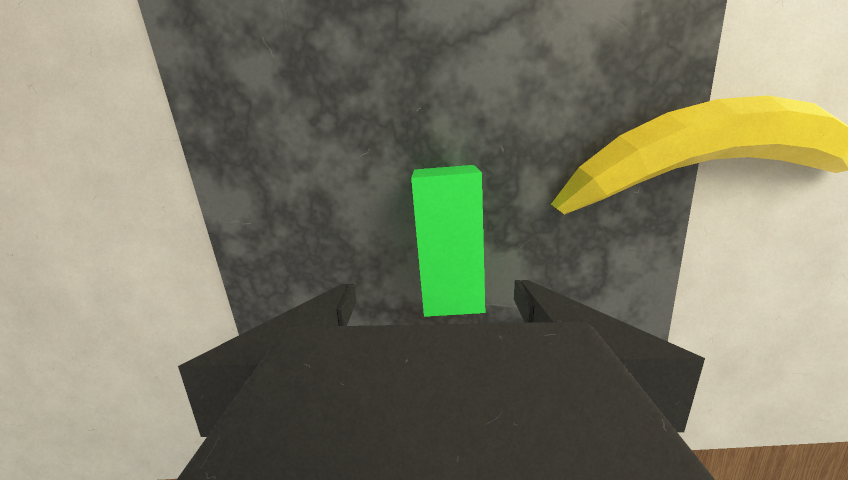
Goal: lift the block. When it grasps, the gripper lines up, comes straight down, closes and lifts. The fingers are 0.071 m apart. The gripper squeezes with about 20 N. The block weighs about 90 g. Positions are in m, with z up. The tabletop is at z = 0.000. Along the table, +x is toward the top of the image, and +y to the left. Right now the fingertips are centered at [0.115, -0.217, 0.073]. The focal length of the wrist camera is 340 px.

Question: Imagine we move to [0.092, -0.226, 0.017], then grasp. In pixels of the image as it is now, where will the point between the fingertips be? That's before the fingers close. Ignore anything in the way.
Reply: [447, 283]

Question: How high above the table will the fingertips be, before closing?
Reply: 0.017 m

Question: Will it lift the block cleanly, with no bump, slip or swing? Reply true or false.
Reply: true
